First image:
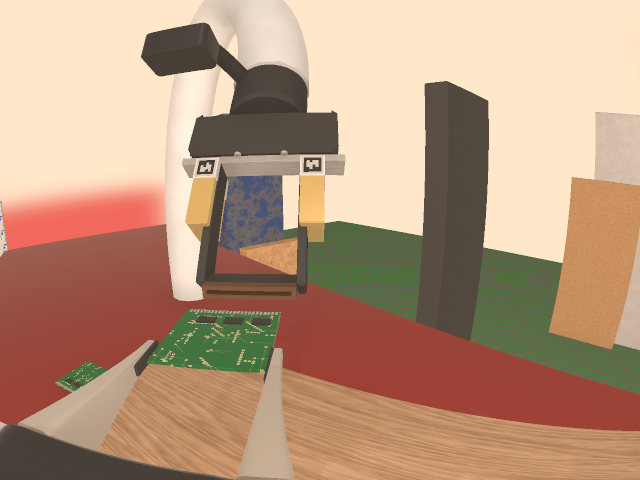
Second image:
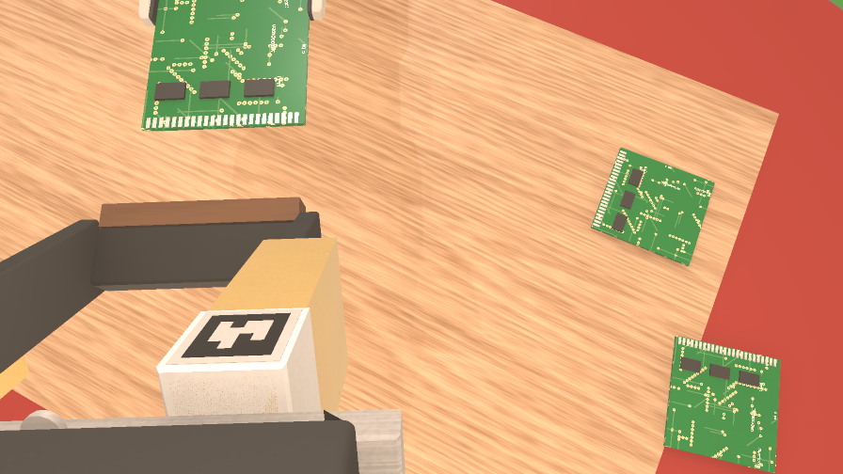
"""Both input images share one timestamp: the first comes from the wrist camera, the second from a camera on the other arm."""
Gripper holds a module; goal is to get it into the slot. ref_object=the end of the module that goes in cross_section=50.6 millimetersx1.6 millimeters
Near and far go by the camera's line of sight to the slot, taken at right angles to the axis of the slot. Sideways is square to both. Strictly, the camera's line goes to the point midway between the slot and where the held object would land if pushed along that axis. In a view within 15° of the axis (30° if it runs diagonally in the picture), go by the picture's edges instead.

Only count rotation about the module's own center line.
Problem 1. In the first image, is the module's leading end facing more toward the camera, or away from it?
Away

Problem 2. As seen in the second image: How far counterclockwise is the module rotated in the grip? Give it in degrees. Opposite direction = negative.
0
